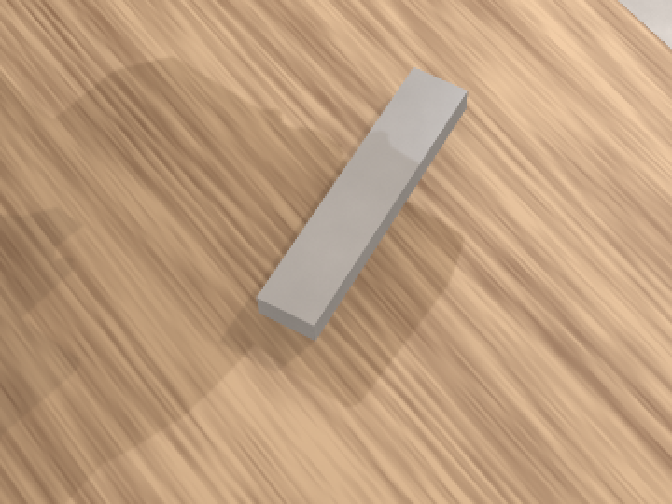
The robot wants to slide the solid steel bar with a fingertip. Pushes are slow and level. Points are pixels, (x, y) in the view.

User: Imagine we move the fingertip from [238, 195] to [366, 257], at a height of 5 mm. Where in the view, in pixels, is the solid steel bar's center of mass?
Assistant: [366, 198]

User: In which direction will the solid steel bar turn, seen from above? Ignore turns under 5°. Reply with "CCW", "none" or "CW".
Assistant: CCW
